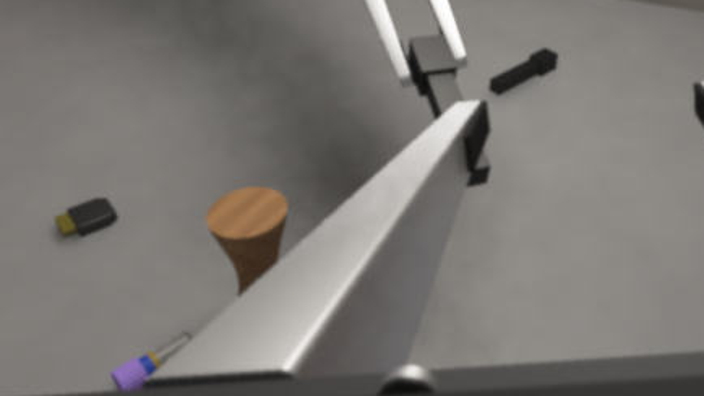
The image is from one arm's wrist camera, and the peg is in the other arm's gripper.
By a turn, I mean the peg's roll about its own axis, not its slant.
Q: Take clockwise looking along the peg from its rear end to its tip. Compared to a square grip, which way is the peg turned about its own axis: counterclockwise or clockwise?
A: Counterclockwise
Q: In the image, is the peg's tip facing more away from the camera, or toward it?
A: Toward
